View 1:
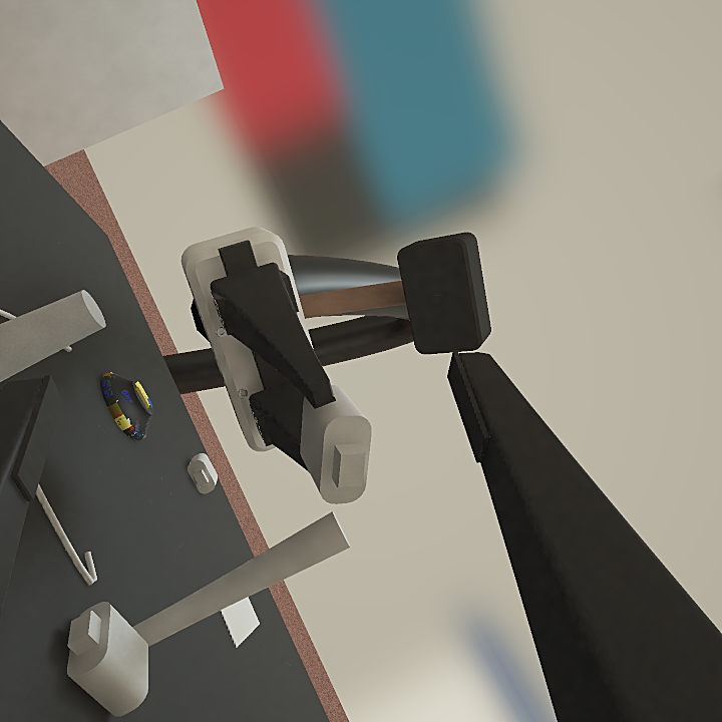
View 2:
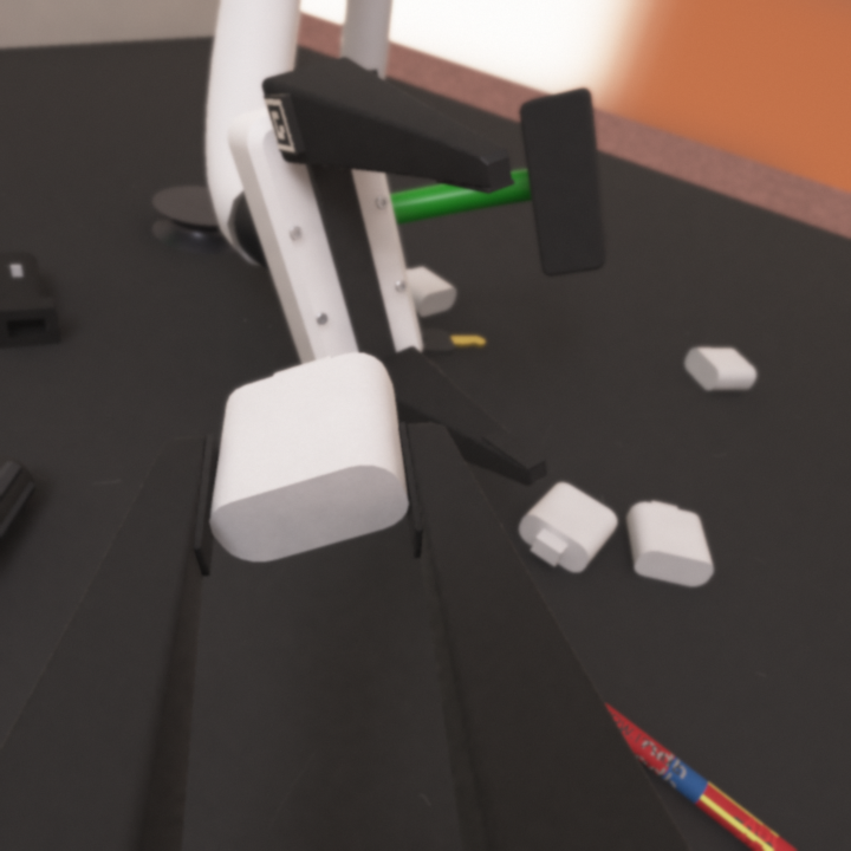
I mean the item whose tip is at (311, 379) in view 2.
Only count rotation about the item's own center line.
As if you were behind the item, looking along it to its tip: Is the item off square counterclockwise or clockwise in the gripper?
Counterclockwise
